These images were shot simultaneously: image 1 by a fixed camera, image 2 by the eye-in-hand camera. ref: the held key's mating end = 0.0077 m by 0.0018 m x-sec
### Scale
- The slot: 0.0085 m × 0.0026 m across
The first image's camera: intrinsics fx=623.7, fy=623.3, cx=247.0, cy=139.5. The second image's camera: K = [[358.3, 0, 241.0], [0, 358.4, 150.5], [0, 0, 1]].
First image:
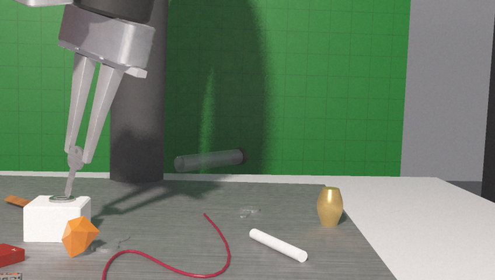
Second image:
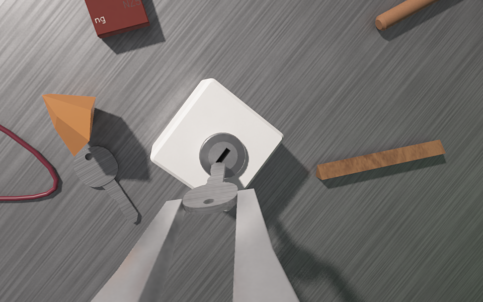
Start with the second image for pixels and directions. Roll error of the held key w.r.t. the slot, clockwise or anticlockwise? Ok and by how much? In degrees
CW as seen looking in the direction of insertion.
Clockwise, 42°
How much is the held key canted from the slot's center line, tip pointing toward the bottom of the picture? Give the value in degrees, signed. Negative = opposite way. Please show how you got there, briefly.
Tip at (217, 164)
30 mm back along its center line: (212, 191)
If it were straight, that would be at (228, 180)
The difference has a component of 9.9 px toward the bottom of the picture
At about 2.54 px/mm, that's 9.9 / 2.54 = 3.9 mm
Its rear end leans asin(3.9 / 30) = 7° that way, so its tip points toward the top of the picture
Final answer: -7
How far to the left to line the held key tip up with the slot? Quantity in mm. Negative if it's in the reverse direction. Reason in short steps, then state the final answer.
Tip at (217, 164), slot at (223, 156)
Gap along the axis ≈ 0.5 mm
Pushed straight in, it lands at (217, 164)
Its miss has a component of 6.0 px to the left
Scale that way ≈ 2.14 px/mm
Offset = 6.0 / 2.14 = 2.8 mm
Final answer: -2.8
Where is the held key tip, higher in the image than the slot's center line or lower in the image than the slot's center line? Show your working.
Tip at (217, 164), slot at (223, 156)
Gap along the axis ≈ 0.5 mm
Pushed straight in, it lands at (217, 164)
Its miss has a component of 7.7 px toward the bottom of the picture
Scale that way ≈ 2.12 px/mm
Offset = 7.7 / 2.12 = 3.6 mm
Final answer: Lower
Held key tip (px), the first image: (67, 196)
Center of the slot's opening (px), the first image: (61, 197)
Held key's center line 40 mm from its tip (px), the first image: (77, 153)
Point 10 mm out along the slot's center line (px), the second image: (226, 160)
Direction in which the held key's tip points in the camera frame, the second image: [0.00, -0.30, 0.95]
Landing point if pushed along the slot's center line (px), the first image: (67, 197)
